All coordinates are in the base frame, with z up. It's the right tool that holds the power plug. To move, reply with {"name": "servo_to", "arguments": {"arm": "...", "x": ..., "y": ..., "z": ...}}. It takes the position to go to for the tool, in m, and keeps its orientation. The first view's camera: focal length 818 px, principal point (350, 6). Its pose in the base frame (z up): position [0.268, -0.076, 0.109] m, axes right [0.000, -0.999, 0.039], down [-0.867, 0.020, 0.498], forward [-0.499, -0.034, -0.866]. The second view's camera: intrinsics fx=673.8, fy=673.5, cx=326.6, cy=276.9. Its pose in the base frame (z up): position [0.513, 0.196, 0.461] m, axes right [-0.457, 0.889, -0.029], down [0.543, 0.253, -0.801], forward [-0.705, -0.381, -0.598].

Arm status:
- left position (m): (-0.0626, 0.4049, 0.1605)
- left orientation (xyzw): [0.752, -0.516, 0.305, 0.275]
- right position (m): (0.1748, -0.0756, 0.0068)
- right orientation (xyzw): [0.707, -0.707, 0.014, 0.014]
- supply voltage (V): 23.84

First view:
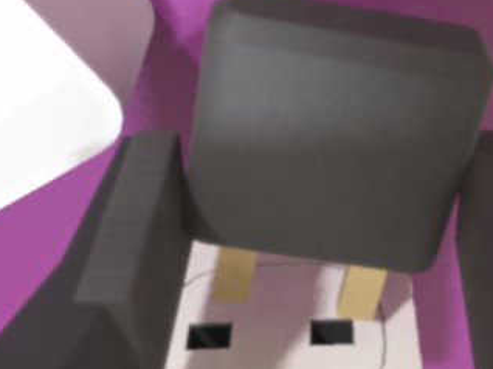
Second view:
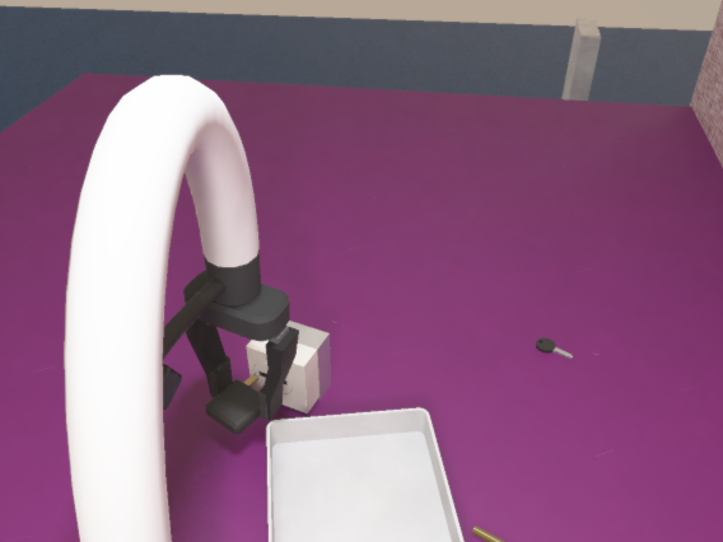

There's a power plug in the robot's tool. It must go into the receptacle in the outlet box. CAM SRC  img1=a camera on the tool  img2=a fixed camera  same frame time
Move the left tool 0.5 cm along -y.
{"name": "servo_to", "arguments": {"arm": "left", "x": -0.0626, "y": 0.3999, "z": 0.1605}}

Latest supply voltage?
23.84 V
